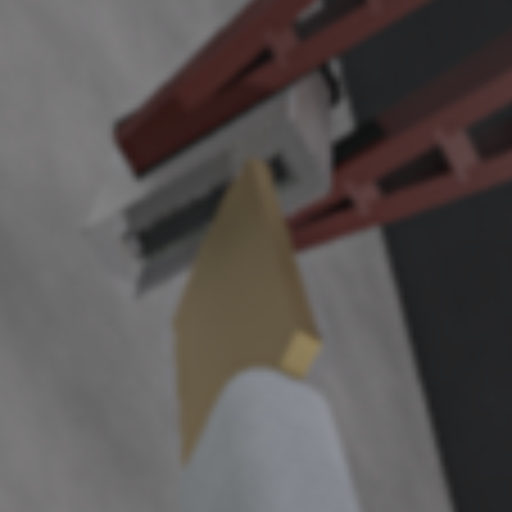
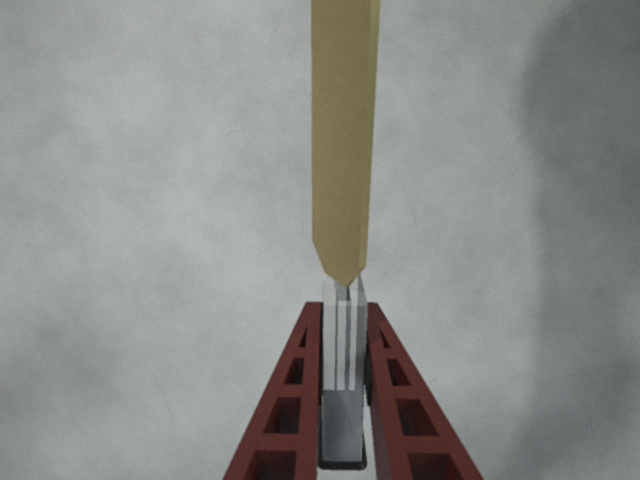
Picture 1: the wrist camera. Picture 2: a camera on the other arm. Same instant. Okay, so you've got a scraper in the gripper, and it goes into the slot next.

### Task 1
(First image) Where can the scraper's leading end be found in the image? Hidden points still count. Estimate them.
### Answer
(216, 225)
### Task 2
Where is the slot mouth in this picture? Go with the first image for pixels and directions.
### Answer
(205, 211)
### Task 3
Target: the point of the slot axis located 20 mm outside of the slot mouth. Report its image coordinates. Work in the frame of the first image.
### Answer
(194, 267)
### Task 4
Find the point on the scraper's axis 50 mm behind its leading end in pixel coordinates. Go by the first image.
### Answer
(238, 360)
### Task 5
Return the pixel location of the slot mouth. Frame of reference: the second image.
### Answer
(343, 282)
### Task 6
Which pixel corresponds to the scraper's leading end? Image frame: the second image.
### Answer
(336, 279)
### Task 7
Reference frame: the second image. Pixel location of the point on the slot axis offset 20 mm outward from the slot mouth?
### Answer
(344, 209)
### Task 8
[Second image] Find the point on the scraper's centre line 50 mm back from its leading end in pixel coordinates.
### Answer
(341, 77)
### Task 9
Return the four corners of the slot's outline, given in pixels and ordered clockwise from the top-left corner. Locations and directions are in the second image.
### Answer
(336, 268), (347, 269), (351, 299), (338, 299)
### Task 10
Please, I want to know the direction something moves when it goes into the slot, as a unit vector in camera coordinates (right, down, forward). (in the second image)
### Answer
[0.00, 0.96, 0.27]
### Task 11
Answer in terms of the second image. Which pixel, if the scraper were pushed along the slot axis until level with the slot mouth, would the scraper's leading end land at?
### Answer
(336, 283)
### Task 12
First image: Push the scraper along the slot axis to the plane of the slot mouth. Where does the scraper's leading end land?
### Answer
(216, 223)
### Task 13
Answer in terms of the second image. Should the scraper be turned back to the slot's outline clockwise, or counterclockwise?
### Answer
clockwise
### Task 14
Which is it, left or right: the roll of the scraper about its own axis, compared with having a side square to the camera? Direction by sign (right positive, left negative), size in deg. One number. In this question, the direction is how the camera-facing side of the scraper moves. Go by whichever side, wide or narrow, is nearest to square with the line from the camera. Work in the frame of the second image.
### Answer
36
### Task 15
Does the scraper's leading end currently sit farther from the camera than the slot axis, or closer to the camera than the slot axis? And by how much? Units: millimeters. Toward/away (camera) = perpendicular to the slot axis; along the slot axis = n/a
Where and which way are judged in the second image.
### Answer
closer, 1 mm
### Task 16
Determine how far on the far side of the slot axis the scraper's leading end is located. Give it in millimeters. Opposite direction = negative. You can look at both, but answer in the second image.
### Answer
-1
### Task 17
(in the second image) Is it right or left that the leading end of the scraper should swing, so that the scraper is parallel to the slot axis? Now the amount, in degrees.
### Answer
0°
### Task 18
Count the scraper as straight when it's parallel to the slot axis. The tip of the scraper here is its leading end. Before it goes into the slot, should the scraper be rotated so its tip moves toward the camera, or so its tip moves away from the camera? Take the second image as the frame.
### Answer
It should be rotated so its tip moves toward the camera.
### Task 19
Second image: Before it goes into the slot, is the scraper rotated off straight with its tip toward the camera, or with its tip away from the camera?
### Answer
It's rotated with its tip away from the camera.
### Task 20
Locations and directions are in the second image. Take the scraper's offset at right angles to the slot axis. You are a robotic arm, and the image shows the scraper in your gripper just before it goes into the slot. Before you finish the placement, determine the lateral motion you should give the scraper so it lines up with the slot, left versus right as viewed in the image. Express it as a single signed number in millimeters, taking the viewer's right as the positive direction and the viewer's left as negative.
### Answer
+2 mm
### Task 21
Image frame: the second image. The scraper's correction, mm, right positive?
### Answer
2 mm
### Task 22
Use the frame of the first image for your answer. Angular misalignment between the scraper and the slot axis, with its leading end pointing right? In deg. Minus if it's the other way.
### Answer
-5
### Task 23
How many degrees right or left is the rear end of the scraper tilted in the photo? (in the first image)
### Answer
5° right.
